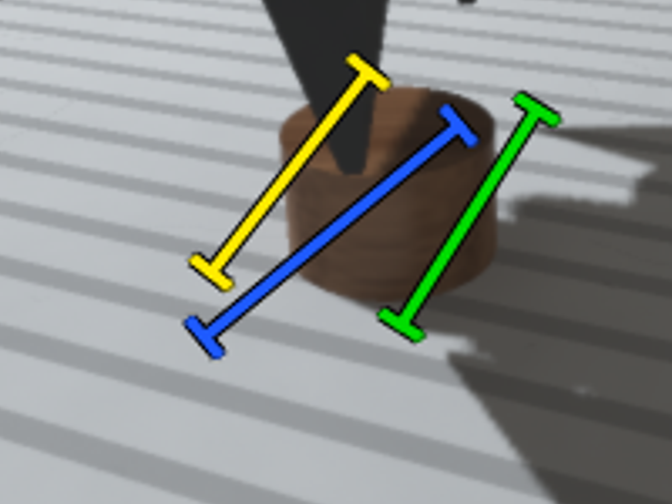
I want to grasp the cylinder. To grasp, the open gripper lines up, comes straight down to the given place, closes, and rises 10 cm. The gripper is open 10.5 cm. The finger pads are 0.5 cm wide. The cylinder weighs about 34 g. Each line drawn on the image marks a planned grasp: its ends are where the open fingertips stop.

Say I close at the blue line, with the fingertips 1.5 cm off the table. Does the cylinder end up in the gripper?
Yes.
